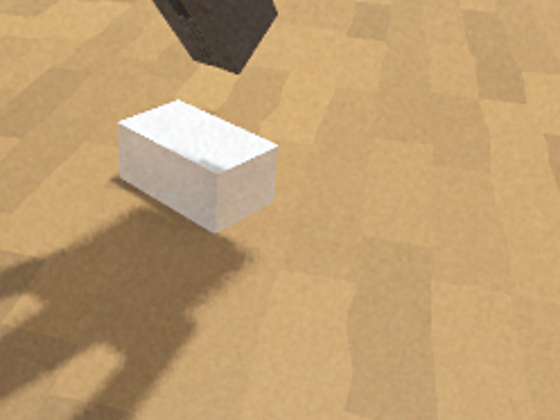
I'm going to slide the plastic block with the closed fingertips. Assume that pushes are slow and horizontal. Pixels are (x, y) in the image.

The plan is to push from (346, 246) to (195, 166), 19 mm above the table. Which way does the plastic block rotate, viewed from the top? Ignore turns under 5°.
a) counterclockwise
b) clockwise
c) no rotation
b
